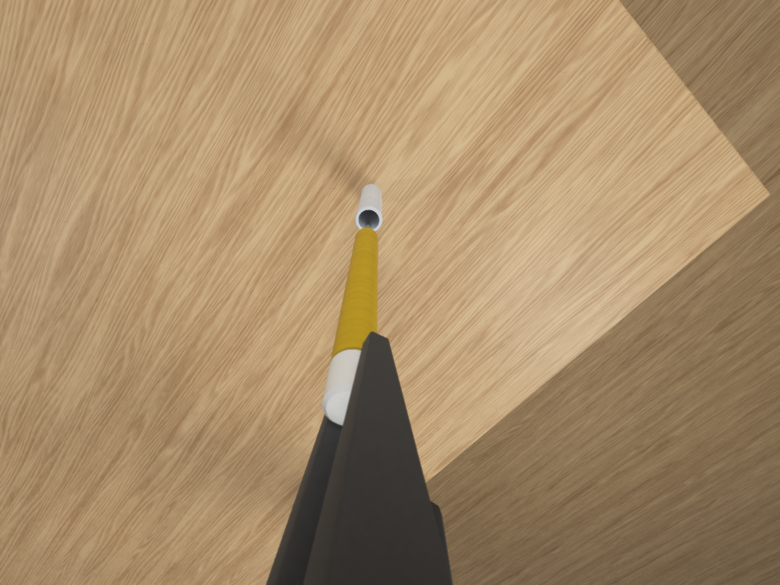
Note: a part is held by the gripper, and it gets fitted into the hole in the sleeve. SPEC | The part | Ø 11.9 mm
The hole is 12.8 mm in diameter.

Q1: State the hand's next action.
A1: It's lined up and straight, so guide it straight in.
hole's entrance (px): [368, 220]
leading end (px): [368, 225]
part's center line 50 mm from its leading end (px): [365, 254]
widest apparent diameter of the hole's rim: 21 px
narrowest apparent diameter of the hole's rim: 21 px
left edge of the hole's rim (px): [358, 220]
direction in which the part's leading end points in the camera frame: [-0.03, -0.43, 0.90]
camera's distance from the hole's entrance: 22.9 cm
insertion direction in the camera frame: [-0.02, -0.43, 0.90]
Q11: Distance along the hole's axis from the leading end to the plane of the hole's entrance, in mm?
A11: Hard to tell from nearly end-on: about 7 to 31 mm. A side view would help.
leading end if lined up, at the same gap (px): [368, 225]
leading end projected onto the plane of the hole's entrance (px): [368, 220]
